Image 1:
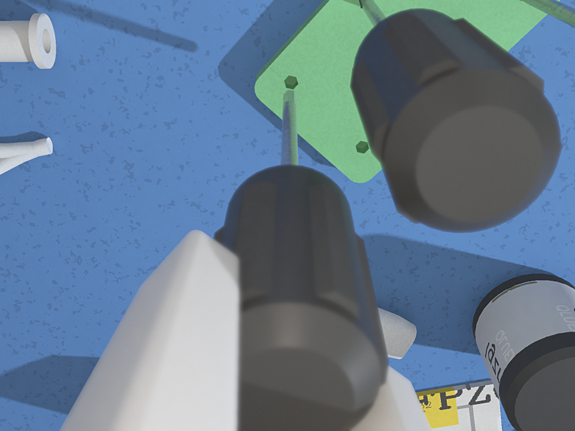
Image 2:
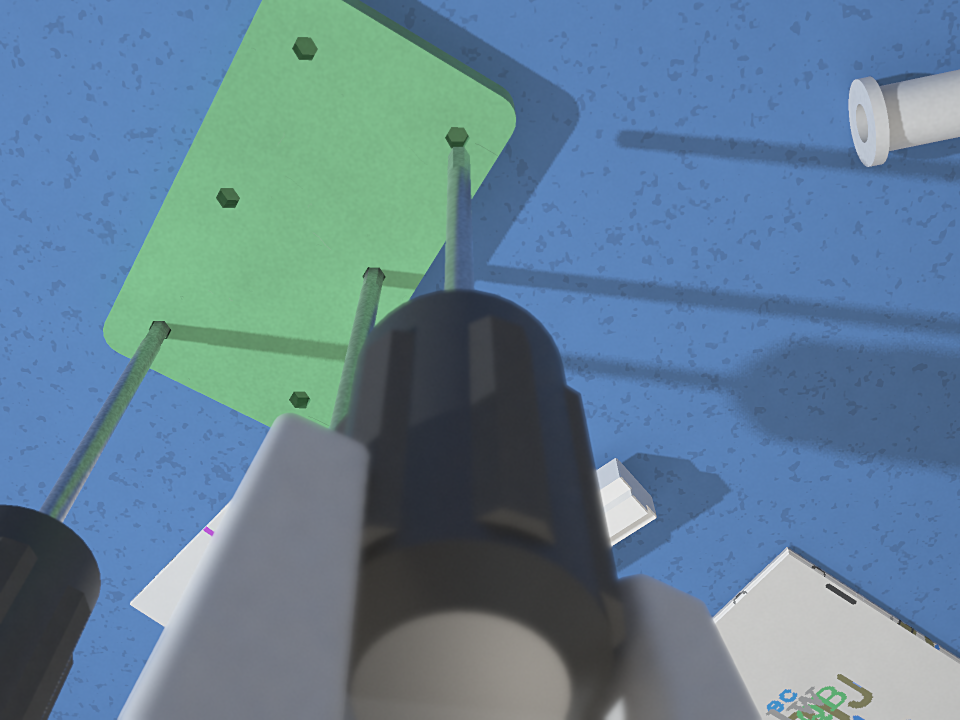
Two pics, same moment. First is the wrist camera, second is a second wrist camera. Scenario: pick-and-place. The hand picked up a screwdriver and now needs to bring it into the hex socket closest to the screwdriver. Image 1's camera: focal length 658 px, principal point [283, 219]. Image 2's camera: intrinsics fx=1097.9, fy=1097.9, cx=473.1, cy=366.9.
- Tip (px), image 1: [289, 95]
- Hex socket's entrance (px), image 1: [291, 82]
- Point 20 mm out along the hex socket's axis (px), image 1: [292, 105]
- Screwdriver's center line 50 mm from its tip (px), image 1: [289, 173]
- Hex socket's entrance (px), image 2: [457, 137]
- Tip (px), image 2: [458, 155]
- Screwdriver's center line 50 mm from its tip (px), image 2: [459, 295]
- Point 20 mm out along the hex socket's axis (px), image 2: [455, 177]
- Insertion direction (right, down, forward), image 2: [0.00, -0.46, 0.89]
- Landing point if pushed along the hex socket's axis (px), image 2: [459, 135]
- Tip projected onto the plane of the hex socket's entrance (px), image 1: [289, 83]

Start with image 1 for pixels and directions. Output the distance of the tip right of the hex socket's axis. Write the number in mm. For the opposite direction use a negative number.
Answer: 0

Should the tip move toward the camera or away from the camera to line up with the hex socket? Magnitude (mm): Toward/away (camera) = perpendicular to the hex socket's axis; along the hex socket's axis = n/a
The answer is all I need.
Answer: 0 mm

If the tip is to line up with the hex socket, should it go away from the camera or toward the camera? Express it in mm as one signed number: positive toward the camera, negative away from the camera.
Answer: 0

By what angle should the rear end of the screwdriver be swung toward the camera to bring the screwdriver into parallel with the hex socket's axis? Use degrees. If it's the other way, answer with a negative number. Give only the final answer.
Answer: -0.7

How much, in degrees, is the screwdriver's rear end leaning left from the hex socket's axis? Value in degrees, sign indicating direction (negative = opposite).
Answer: 0.7

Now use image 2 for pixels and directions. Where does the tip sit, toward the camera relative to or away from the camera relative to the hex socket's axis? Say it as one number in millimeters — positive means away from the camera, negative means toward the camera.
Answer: 0
